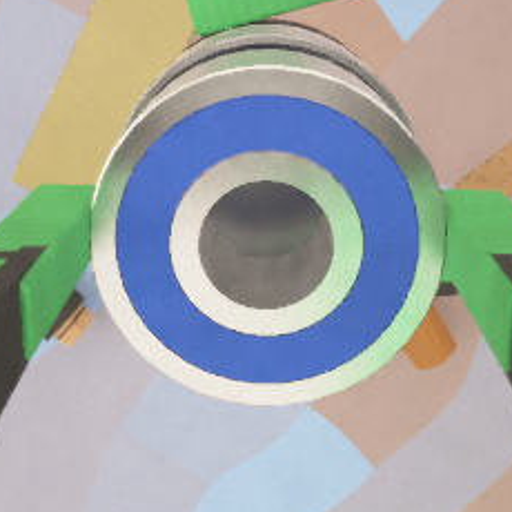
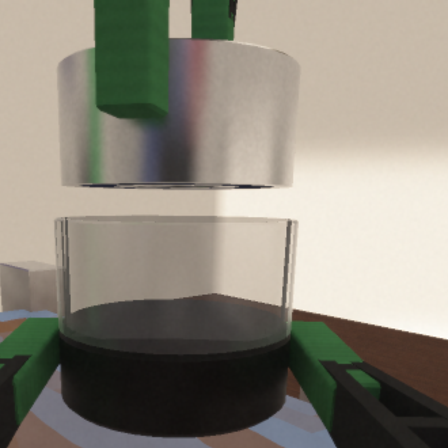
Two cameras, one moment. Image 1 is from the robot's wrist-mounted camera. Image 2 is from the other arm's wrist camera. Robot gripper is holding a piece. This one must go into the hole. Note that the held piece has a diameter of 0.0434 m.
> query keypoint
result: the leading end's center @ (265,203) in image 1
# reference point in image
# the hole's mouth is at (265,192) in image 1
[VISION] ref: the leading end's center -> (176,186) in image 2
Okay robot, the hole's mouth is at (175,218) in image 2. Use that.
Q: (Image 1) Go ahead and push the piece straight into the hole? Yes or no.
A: Yes. It's lined up and straight, so guide it straight in.
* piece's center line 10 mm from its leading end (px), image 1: (265,223)
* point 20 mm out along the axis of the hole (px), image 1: (265,232)
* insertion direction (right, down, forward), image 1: [0.05, -0.29, 0.96]
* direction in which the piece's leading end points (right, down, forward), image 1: [0.05, -0.29, 0.96]
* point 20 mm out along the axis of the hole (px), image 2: (177,107)
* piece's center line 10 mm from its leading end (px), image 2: (177,130)
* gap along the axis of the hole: 5.9 mm
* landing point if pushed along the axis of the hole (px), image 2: (175,218)
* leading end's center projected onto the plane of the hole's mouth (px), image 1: (265,192)
